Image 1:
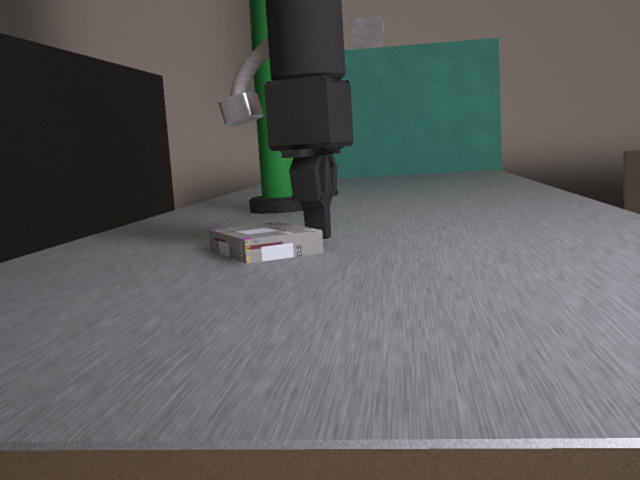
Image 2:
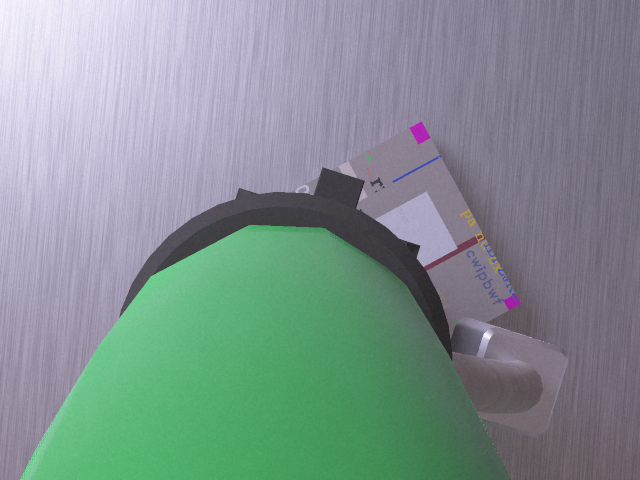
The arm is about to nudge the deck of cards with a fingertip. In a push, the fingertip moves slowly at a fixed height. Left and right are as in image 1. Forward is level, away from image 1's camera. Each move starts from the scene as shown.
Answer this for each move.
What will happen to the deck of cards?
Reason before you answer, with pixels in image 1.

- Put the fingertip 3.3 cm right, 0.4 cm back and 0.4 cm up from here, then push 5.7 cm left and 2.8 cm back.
Center of mass: [263, 240]
Path: [355, 232] to [290, 240]
Looking along the push, its line passes 2.0 cm left of the center of mass.
Pushing on the left turns it clockwise.
Answer: It slides, and turns clockwise by about 20° (seen from above).

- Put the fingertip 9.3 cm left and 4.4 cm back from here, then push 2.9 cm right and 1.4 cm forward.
Center of mass: [263, 240]
Path: [206, 252] to [243, 248]
The line of the push goes through the center of mass.
That leaves almost no lever to turn it.
Answer: It slides along with almost no turn.

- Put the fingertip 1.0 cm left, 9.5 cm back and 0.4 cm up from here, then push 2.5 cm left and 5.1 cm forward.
Center of mass: [263, 240]
Path: [304, 251] to [275, 243]
Looking along the push, its line passes 0.1 cm right of the center of mass.
That leaves almost no lever to turn it.
Answer: It slides along with almost no turn.

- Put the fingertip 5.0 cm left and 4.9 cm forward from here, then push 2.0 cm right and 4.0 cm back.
Center of mass: [263, 240]
Path: [266, 234] to [284, 239]
Looking along the push, its line passes 2.8 cm left of the center of mass.
Pushing on the left turns it clockwise.
Answer: It slides, and turns clockwise by about 25° (seen from above).

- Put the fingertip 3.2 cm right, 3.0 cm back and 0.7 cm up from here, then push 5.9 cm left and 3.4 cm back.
Center of mass: [263, 240]
Path: [356, 232] to [284, 242]
Looking along the push, its line passes 4.7 cm left of the center of mass.
Pushing on the left turns it clockwise.
Answer: It slides, and turns clockwise by about 35° (seen from above).

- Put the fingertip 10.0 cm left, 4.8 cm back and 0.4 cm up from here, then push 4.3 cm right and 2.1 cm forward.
Center of mass: [263, 240]
Path: [196, 248] to [251, 241]
Looking along the push, its line passes 0.1 cm right of the center of mass.
That leaves almost no lever to turn it.
Answer: It slides along with almost no turn.
